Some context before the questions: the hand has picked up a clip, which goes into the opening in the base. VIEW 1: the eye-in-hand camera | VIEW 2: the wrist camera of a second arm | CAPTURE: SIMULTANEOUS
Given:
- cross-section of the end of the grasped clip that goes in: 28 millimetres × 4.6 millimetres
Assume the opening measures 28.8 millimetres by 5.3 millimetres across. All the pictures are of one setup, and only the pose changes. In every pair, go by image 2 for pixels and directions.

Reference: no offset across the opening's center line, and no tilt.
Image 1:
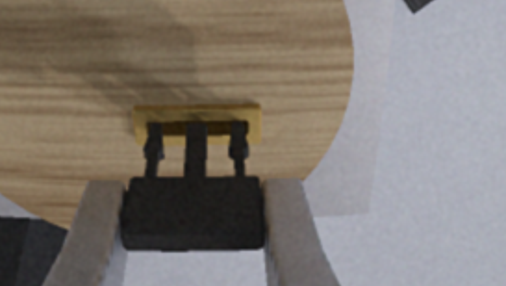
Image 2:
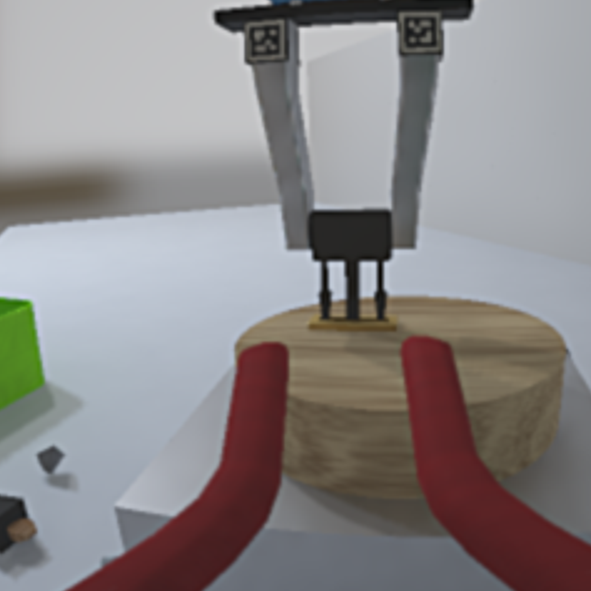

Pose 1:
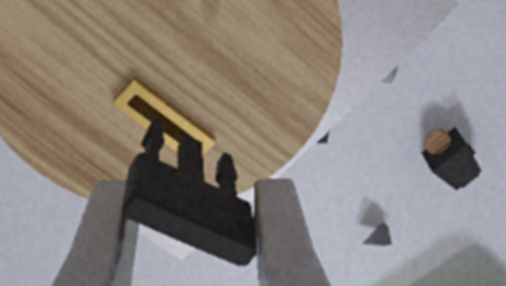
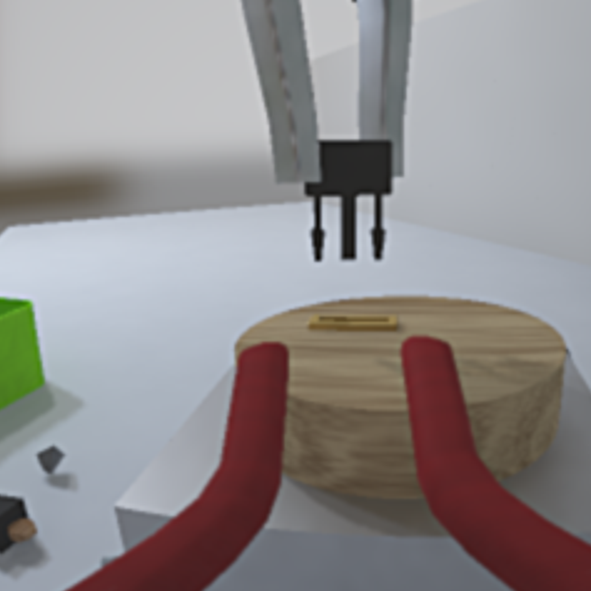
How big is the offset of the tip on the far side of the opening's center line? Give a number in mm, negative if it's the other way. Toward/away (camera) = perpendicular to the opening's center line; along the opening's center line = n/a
-13.5

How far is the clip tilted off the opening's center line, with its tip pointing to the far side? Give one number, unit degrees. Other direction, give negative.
5

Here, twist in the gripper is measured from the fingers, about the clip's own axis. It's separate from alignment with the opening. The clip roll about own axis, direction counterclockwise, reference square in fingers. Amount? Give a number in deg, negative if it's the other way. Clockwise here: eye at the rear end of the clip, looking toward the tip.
-31

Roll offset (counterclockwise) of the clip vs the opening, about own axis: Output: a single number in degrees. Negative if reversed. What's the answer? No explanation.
12
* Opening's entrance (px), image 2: (353, 319)
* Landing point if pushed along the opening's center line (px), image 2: (349, 329)
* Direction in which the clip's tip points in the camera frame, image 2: [0.01, 0.97, 0.22]

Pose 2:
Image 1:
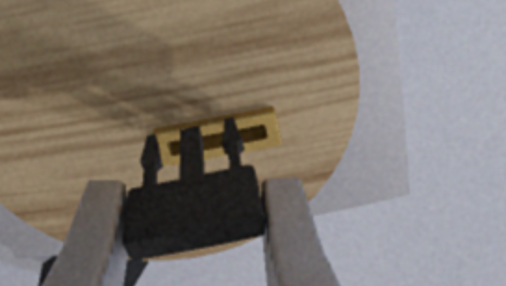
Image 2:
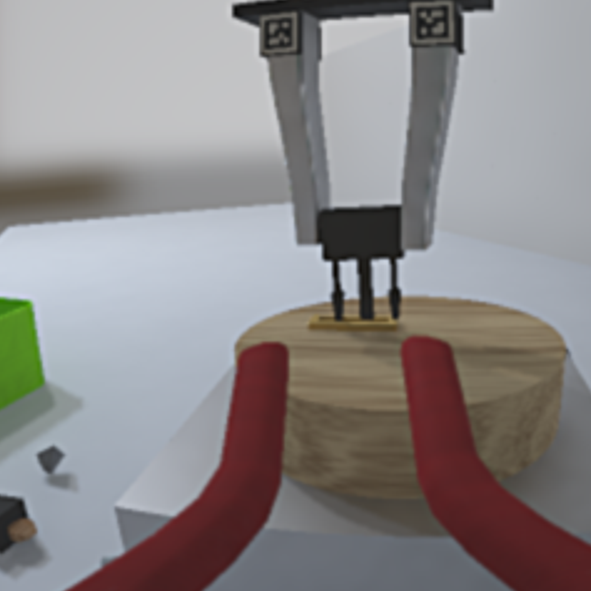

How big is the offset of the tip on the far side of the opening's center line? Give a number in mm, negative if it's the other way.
-6.1

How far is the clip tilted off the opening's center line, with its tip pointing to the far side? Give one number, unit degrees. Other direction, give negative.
1

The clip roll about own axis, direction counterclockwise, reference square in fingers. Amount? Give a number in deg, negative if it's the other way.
12

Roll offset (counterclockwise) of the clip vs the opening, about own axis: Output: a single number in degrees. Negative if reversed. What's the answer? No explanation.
1
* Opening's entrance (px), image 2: (353, 319)
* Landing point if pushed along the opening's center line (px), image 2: (367, 323)
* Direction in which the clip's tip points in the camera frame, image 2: [0.07, 0.98, 0.16]
